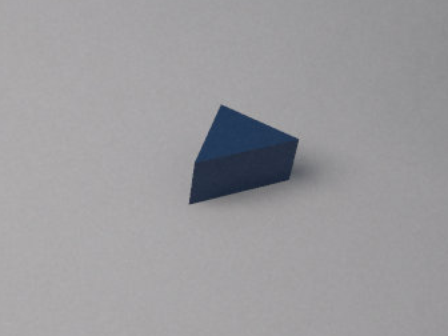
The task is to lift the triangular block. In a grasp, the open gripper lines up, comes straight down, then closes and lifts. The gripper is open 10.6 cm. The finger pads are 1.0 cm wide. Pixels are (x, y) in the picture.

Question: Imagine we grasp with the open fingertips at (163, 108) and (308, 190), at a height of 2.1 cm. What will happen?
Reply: It's held firmly, and lifts cleanly.
